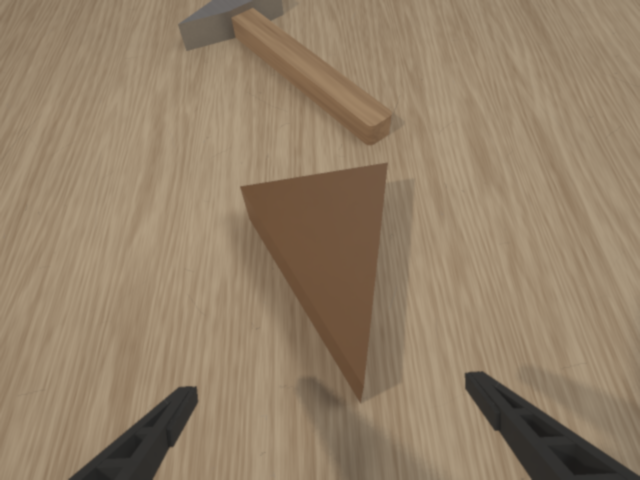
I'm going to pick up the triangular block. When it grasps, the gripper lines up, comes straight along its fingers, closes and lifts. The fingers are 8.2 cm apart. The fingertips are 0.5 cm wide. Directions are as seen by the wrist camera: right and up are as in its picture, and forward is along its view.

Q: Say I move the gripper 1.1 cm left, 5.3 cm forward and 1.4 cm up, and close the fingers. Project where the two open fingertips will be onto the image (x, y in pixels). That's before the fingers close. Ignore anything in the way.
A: [205, 318] and [397, 308]

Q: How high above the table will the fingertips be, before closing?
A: 1.7 cm

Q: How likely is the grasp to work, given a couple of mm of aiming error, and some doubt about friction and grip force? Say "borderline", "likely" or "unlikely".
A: likely
